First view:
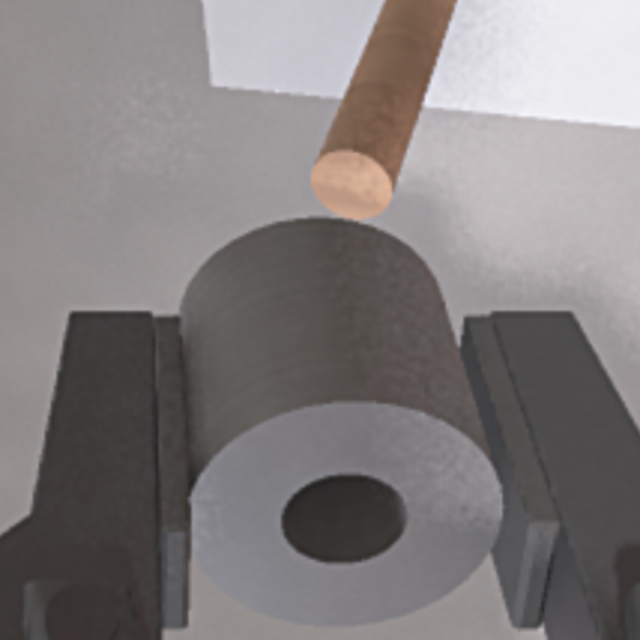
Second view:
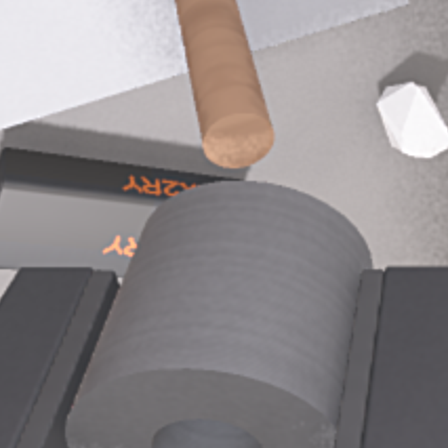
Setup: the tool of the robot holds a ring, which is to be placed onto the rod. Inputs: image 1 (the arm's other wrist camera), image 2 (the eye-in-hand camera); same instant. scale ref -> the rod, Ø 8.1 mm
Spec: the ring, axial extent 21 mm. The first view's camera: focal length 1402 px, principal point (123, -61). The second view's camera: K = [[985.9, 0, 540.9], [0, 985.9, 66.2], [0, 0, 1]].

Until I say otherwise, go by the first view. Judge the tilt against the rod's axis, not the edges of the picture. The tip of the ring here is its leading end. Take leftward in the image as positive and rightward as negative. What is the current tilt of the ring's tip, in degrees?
20.0°
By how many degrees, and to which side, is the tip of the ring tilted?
20.0° to the left
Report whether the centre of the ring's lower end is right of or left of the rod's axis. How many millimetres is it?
Right, 1 mm
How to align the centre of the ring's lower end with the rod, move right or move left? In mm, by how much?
Left, 1 mm
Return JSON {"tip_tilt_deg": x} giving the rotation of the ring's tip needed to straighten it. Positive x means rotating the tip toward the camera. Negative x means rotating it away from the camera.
{"tip_tilt_deg": 6.0}
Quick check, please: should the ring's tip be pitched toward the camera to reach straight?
Yes
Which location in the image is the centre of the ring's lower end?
(310, 322)
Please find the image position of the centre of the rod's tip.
(350, 185)
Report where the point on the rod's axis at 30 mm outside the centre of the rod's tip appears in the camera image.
(268, 401)
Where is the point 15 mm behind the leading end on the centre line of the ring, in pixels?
(333, 457)
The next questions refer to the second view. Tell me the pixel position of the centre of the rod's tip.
(239, 140)
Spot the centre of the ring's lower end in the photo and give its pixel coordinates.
(258, 259)
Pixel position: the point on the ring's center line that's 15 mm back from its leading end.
(224, 388)
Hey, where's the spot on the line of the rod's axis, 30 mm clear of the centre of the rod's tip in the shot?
(286, 336)
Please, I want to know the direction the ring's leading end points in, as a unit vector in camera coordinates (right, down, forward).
[-0.02, -0.62, 0.79]
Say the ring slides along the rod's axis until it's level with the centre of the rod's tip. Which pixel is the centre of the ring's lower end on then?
(231, 140)
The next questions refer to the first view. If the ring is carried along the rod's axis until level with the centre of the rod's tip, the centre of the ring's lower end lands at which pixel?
(359, 189)
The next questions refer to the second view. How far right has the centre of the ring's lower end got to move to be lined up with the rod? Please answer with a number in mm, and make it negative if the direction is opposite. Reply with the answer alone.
1
